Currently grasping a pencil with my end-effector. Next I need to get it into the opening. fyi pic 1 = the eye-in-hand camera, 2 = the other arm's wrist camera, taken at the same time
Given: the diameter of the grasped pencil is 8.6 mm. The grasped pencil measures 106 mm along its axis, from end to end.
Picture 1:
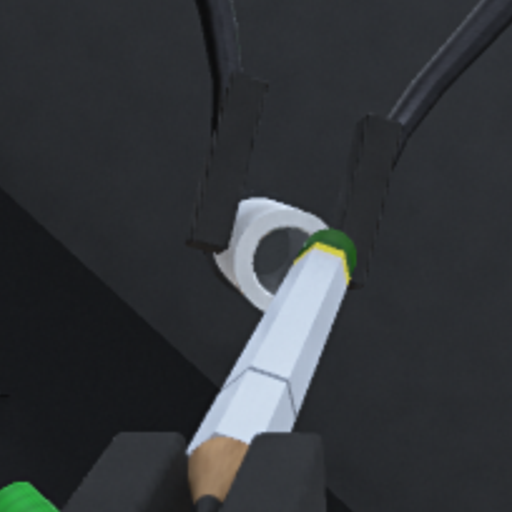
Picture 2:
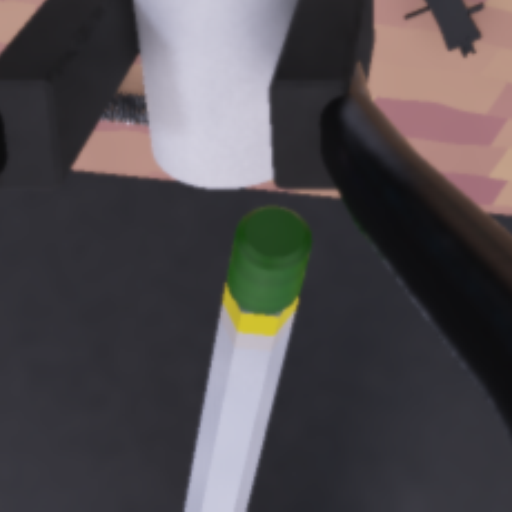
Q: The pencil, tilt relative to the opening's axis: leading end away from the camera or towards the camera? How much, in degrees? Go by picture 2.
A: 14 deg towards

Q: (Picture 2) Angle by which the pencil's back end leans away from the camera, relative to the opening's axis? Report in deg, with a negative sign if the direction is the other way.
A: 14

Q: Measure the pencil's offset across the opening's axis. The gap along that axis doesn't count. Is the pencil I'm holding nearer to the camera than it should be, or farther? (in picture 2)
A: It's nearer than it should be.

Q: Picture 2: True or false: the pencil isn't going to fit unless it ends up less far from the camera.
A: False

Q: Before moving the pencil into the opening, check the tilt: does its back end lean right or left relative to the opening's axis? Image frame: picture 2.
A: Left

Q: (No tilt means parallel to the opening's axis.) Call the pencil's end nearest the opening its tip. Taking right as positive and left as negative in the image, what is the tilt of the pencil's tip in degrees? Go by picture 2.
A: 10°
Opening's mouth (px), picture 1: x=289, y=263
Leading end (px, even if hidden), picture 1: x=330, y=254
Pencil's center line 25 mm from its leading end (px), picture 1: x=311, y=293
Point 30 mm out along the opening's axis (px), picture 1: x=316, y=281
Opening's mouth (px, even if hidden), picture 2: x=234, y=136
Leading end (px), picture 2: x=275, y=232
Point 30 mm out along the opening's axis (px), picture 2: x=252, y=338
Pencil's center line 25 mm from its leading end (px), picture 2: x=248, y=353
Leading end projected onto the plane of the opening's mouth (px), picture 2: x=269, y=157
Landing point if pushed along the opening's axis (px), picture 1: x=320, y=249

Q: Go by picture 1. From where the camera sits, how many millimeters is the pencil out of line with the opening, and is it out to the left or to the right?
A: 5 mm, to the right

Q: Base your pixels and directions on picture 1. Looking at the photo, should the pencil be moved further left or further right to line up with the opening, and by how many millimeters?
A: Further left, 5 mm
